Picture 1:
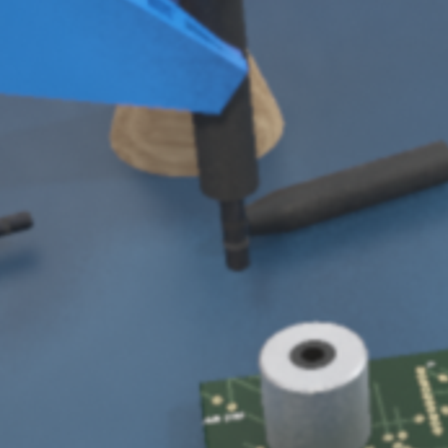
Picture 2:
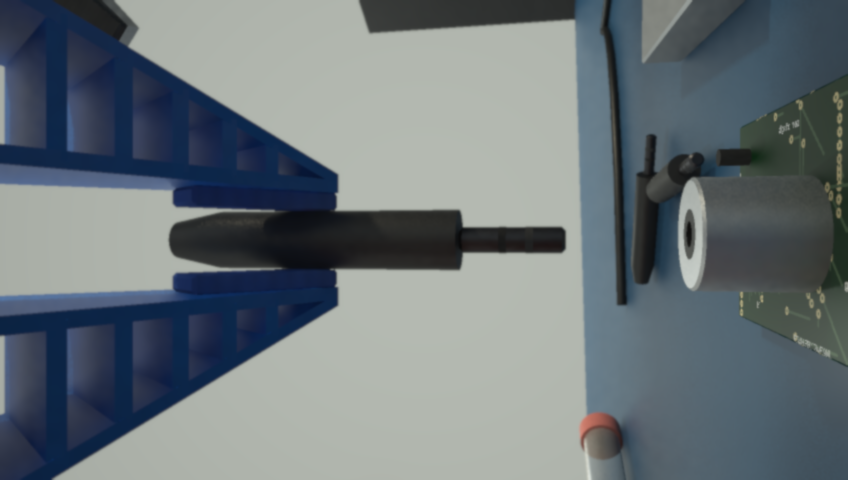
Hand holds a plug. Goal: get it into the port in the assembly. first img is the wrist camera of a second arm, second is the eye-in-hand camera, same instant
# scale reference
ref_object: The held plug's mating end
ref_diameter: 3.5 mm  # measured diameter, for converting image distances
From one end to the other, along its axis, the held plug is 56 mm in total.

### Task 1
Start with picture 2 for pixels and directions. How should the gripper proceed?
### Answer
Move the plug 1 mm up in the image and 9 mm away from the camera. Then push it straight in.
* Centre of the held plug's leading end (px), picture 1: [238, 267]
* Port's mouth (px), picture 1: [312, 354]
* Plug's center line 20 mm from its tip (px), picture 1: [226, 147]
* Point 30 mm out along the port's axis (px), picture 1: [300, 185]
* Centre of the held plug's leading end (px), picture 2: [565, 240]
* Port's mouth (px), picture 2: [689, 234]
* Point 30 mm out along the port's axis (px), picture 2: [475, 234]
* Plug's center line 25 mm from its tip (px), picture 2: [380, 240]
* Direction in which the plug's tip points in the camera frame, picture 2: [0.98, 0.00, -0.19]
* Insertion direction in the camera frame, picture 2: [0.98, 0.00, -0.19]
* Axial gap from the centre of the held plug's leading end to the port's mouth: 17 mm
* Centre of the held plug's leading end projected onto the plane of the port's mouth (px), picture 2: [706, 240]
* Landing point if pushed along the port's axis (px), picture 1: [248, 360]
